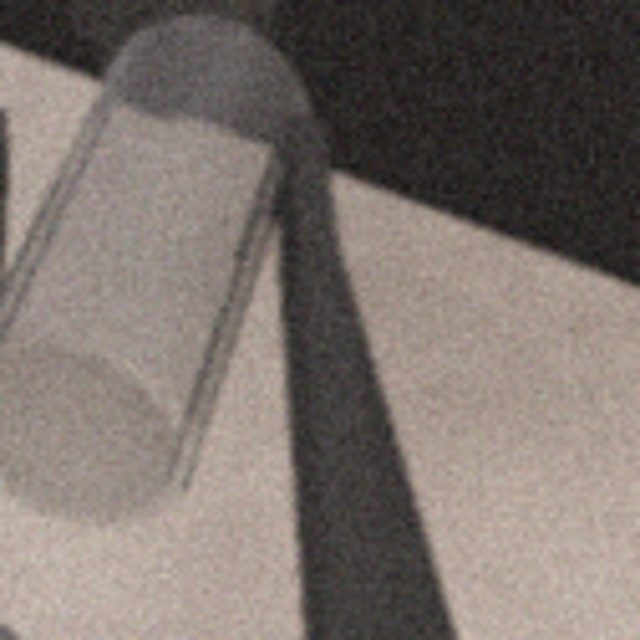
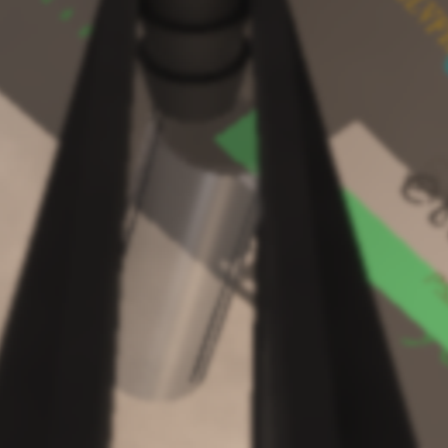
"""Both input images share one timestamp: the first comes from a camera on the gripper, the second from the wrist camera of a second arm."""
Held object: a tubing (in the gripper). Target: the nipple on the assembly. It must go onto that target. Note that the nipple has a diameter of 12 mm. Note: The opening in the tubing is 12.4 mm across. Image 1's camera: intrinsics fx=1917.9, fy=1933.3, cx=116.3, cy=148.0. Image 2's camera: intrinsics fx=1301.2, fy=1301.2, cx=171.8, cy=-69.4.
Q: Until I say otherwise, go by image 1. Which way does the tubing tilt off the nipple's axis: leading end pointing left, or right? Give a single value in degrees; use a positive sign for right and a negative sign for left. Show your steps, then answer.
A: Leading end at x=206, y=102
30 mm back along its center line: x=95, y=377
If it were straight, that would be at x=210, y=387
The difference has a component of 116.0 px left
At about 17.03 px/mm, that's 116.0 / 17.03 = 6.8 mm
Its back end leans asin(6.8 / 30) = 13° that way, so its leading end points right
Answer: 13
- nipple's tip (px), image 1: x=171, y=68
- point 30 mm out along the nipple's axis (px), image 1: x=167, y=336
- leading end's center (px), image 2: x=217, y=127
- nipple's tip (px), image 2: x=193, y=94
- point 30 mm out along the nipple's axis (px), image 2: x=194, y=299
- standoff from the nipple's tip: 4.5 mm
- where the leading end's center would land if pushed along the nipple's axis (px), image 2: x=218, y=93
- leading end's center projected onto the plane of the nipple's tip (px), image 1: x=206, y=68
